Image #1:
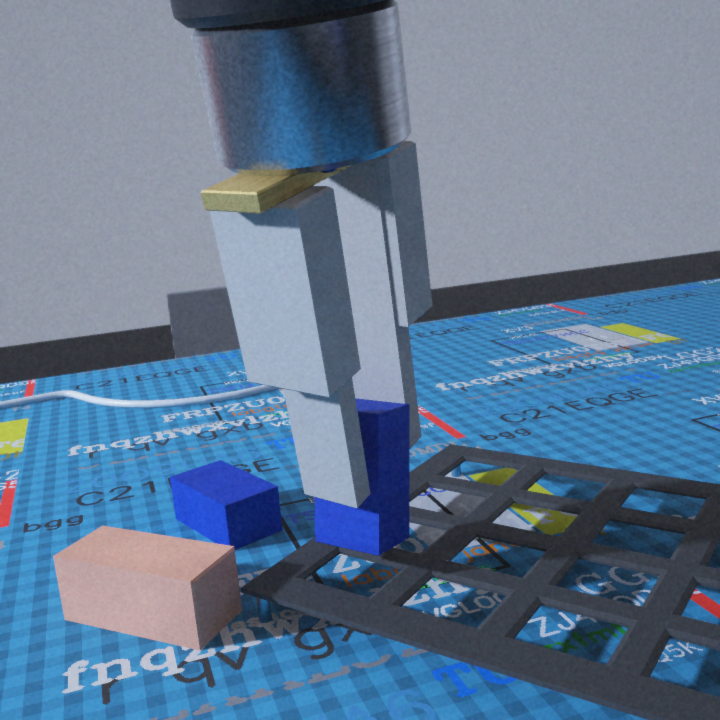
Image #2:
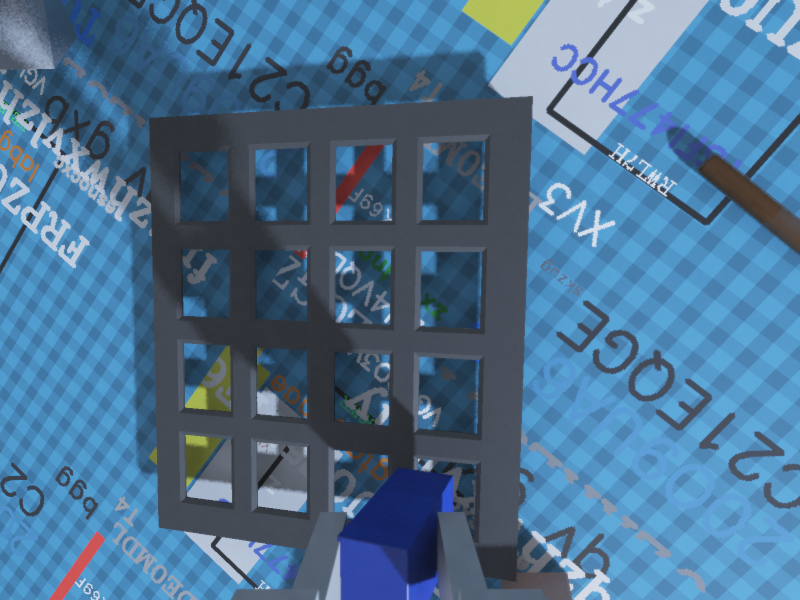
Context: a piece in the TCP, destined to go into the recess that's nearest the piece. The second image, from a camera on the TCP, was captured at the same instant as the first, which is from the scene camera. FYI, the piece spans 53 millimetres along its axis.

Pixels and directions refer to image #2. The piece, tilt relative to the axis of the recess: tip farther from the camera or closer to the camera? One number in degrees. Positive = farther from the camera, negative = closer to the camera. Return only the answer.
-2

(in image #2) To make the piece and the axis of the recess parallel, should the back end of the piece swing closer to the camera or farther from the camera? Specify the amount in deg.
Closer, 2 degrees

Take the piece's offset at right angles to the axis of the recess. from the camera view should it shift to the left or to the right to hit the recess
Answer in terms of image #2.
to the right

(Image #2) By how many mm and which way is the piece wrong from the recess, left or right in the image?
6.4 mm left

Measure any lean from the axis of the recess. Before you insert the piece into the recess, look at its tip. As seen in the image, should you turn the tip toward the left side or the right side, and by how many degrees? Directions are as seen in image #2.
The left side, 7 degrees
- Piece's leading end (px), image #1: (362, 539)
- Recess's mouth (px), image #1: (353, 570)
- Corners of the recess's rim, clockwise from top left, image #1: (302, 576), (339, 549), (403, 565), (369, 594)
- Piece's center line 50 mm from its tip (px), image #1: (361, 411)
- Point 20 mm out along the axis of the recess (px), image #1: (349, 522)
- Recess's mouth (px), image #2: (445, 498)
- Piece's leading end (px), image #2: (425, 506)
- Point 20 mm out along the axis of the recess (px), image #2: (438, 523)
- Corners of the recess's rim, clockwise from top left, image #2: (416, 459), (475, 465), (473, 537), (415, 530)
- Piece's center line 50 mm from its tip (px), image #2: (375, 584)
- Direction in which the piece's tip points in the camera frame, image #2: [0.35, -0.07, 0.93]
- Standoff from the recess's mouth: 10.0 mm
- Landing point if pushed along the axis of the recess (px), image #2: (429, 494)
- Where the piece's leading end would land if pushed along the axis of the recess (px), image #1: (364, 563)

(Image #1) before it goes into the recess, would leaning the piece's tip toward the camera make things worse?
yes

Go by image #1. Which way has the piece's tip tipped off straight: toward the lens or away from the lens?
Toward the lens, by 6°.
